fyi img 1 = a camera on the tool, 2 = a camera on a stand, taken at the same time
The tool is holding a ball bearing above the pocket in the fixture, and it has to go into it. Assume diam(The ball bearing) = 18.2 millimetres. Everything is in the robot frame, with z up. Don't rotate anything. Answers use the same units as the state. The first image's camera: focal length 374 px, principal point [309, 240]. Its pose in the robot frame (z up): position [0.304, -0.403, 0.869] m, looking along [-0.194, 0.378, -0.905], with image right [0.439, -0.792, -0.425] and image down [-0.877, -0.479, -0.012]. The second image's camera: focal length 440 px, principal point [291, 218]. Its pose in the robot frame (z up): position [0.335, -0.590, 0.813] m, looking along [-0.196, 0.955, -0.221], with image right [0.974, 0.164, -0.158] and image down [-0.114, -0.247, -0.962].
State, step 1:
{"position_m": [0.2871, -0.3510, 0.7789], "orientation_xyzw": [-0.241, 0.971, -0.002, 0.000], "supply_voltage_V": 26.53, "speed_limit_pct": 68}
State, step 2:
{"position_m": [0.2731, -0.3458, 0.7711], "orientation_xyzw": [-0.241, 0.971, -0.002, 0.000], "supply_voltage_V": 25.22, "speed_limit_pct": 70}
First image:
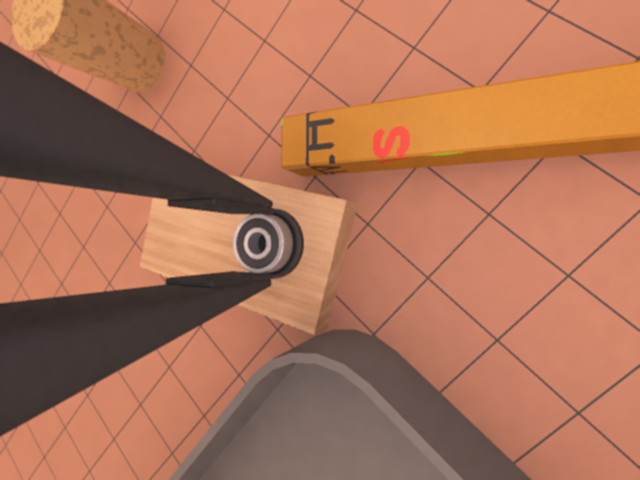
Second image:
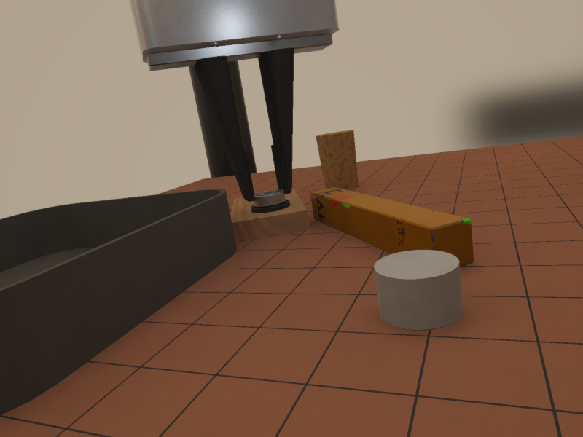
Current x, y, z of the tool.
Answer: [0.2731, -0.3458, 0.7711]
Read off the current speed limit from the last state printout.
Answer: 70%
